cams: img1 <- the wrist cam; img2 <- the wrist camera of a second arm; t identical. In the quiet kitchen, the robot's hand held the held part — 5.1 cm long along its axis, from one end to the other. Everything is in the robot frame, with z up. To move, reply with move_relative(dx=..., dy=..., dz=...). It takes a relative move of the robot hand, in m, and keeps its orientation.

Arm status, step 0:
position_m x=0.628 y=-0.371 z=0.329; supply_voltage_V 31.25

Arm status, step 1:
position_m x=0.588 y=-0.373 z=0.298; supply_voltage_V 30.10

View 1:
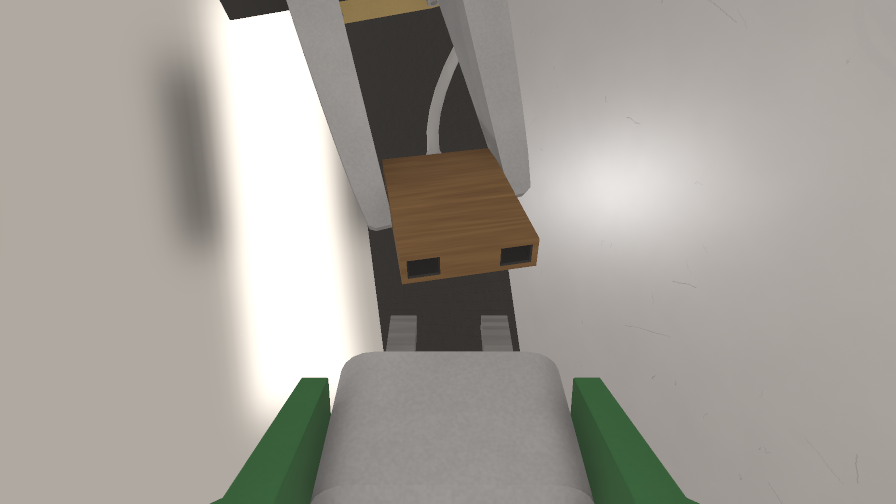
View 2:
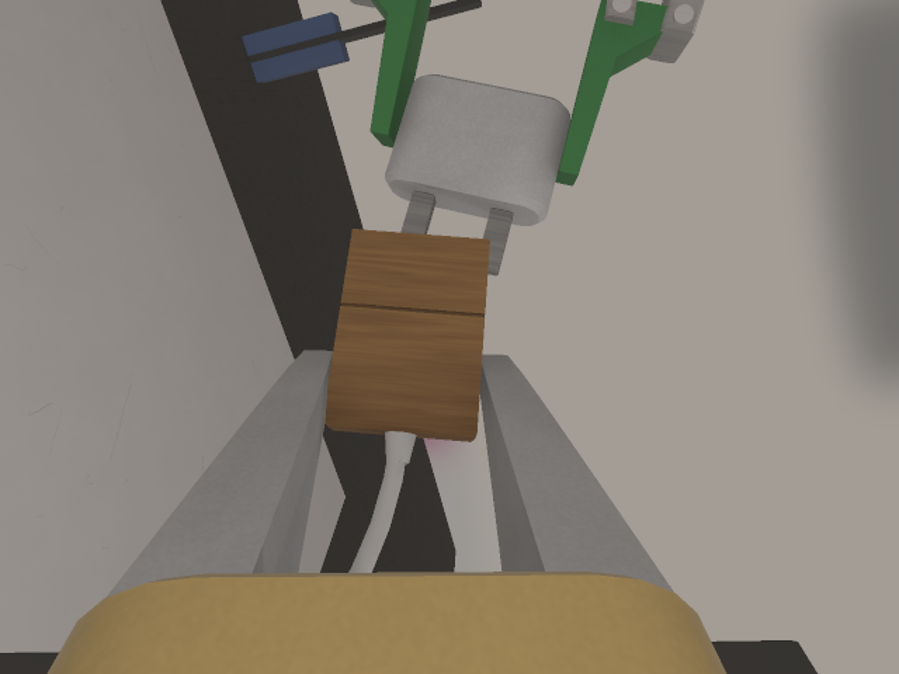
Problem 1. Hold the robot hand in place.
move_relative(dx=0.000, dy=0.000, dz=0.000)

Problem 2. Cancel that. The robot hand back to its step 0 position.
move_relative(dx=0.040, dy=0.002, dz=0.031)
